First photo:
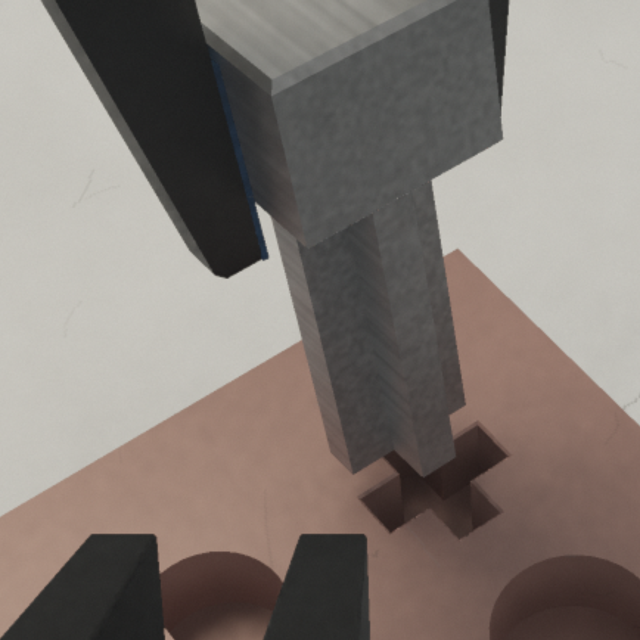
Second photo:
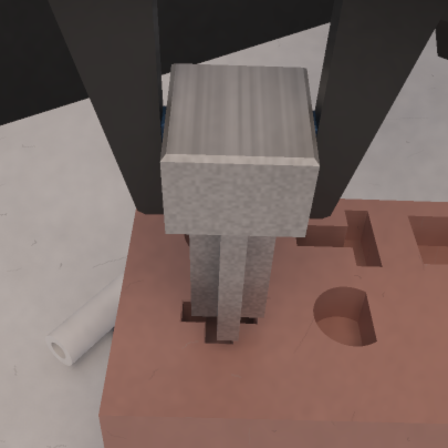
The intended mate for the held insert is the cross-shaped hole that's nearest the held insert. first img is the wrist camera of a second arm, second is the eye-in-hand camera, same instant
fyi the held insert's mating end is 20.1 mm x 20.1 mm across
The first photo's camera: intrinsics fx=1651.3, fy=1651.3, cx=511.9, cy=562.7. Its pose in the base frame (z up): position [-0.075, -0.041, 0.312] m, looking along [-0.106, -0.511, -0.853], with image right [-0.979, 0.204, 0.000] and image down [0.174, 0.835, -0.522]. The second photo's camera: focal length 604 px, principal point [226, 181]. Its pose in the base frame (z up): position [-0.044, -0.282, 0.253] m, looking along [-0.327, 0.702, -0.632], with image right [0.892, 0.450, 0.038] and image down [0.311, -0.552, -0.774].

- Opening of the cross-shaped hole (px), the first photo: [434, 476]
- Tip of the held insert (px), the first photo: [398, 428]
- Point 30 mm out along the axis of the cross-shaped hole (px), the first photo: [425, 347]
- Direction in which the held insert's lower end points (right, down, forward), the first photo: [0.08, 0.62, 0.78]
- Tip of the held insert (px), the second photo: [227, 307]
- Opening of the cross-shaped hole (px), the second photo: [219, 311]
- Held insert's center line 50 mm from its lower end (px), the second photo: [235, 187]
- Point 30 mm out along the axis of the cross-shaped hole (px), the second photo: [222, 238]
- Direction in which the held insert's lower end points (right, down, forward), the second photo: [-0.03, 0.68, 0.74]
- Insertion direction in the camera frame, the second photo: [-0.04, 0.77, 0.63]
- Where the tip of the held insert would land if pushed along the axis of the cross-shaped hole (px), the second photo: [226, 326]
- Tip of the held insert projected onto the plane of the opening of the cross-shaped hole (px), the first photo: [402, 461]
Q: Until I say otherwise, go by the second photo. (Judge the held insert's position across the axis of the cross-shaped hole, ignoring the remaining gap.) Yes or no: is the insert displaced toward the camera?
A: Yes
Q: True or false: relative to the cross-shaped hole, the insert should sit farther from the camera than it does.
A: True
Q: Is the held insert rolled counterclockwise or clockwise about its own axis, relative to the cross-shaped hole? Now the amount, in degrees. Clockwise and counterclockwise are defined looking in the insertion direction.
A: 0°
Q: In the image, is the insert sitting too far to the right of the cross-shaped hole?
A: Yes
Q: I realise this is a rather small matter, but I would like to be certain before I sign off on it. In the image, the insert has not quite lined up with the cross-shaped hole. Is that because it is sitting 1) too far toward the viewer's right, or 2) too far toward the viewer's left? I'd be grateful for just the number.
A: 1
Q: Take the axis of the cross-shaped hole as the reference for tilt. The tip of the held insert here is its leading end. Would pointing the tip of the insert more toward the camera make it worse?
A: No
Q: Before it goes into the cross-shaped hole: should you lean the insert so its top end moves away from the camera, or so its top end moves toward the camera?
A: away
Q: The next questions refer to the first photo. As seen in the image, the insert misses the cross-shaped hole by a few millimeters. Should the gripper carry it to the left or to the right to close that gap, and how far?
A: To the right, 5 mm
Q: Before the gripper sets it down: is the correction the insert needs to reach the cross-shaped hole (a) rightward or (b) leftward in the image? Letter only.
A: a
